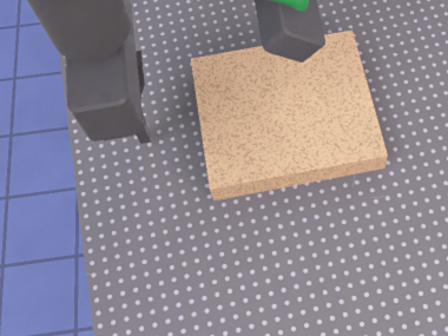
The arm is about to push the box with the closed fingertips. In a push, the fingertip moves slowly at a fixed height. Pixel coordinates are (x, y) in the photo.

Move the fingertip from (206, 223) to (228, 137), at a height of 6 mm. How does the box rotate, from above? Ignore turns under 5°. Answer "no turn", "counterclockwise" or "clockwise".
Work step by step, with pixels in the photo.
In the photo, it goes mostly up.
The center of mass is at (285, 112).
The push's line passes left of the center of mass.
Pushing up, left of the center of mass, turns it clockwise.
Answer: clockwise
